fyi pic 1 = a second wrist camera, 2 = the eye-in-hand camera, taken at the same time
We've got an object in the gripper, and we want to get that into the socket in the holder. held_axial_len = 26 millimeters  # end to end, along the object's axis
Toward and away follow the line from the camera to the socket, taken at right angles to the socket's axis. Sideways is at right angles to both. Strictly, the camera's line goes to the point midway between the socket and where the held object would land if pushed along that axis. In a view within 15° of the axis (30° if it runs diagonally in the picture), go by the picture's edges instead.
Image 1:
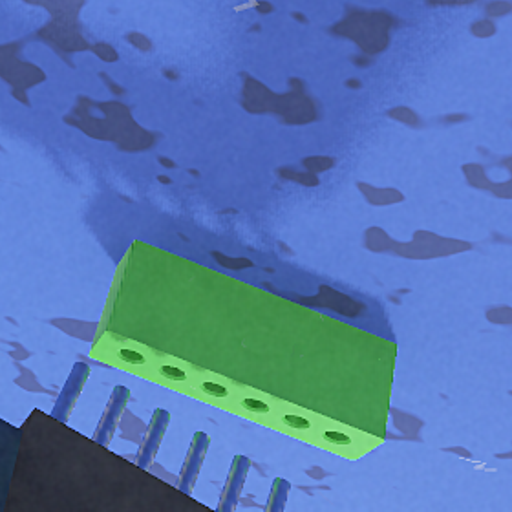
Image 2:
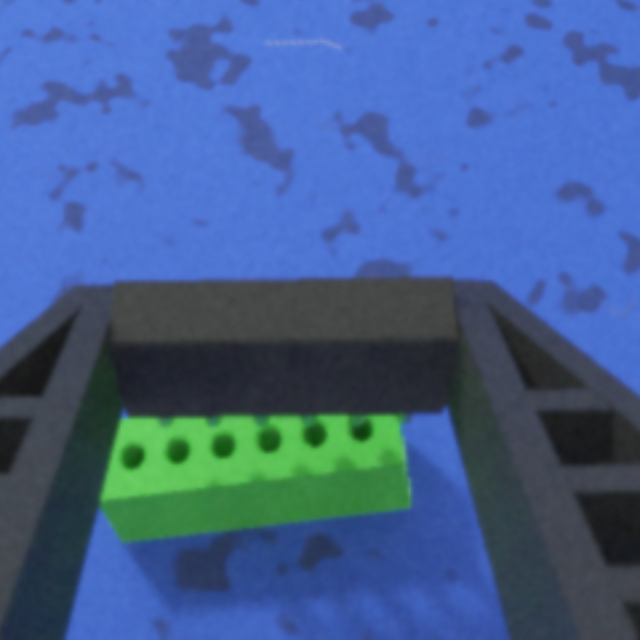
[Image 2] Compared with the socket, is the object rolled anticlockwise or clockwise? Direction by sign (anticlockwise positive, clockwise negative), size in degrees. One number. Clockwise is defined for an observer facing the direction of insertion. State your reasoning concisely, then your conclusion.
Across its leading end, its midline runs from x=159, y=418 to x=410, y=414
Matched to the socket, that would run from x=159, y=424 to x=410, y=408
So it's rolled about 3° clockwise
So: -3
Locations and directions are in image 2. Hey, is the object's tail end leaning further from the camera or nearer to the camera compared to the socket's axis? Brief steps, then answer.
If it were straight, the object would be seen about 26° from end-on
It's seen about 19° from end-on
Its tail end leans 26 - 19 = 7° nearer to the camera, so its leading end points further from the camera
So: nearer
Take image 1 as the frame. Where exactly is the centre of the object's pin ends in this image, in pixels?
x=182, y=425
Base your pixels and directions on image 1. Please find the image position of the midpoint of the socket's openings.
x=234, y=397
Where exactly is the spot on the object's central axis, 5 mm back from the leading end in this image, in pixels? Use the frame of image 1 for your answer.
x=167, y=464
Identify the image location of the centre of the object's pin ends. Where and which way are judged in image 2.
x=285, y=416
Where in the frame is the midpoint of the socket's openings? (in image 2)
x=246, y=442
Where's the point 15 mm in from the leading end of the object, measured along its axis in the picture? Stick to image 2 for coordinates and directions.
x=284, y=359
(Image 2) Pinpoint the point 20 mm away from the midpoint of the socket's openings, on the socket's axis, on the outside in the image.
x=213, y=353
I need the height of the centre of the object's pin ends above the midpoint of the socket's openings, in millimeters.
5.4 mm
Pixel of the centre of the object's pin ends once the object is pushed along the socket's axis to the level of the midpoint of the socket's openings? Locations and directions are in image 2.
x=292, y=438
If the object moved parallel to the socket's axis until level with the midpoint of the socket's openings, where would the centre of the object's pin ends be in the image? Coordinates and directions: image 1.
x=194, y=380
